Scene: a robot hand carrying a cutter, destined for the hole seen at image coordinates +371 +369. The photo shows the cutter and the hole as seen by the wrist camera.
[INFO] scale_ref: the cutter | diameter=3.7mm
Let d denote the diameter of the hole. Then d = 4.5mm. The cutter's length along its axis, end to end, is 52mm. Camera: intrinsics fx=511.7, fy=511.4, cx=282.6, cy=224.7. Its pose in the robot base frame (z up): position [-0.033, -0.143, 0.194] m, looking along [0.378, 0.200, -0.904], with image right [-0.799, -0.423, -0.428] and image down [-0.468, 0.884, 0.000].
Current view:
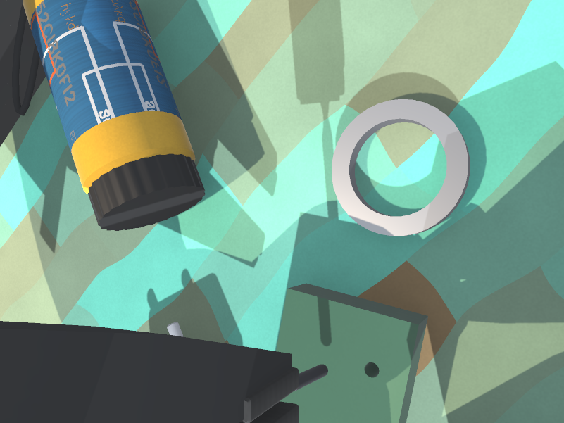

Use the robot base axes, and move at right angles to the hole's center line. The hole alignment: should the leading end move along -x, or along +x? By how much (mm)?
12.0 mm -x
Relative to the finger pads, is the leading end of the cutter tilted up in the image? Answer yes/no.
No
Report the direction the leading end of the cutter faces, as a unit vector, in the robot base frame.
[-0.04, 0.08, -1.00]
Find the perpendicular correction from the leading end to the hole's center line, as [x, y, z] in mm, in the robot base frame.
[-12.0, -6.9, 0.0]
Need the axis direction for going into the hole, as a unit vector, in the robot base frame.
[0.00, 0.00, -1.00]
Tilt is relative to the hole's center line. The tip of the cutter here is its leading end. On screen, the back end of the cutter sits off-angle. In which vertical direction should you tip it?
Down
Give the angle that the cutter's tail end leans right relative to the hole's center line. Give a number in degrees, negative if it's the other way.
0
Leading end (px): [322, 370]
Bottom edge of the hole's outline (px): [371, 377]
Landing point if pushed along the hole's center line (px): [328, 366]
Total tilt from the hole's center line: 5°
